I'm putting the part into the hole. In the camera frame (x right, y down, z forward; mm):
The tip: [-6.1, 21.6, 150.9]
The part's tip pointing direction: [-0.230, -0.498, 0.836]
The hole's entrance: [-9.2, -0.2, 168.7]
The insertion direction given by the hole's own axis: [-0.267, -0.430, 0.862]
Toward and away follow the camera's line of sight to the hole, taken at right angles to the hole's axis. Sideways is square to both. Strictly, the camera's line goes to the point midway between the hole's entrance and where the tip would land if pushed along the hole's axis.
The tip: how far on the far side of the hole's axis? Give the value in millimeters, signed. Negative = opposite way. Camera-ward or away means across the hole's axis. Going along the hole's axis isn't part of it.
9.4
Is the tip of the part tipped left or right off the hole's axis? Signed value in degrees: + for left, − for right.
-3
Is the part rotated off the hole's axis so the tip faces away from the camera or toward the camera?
toward
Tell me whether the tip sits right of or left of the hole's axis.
left
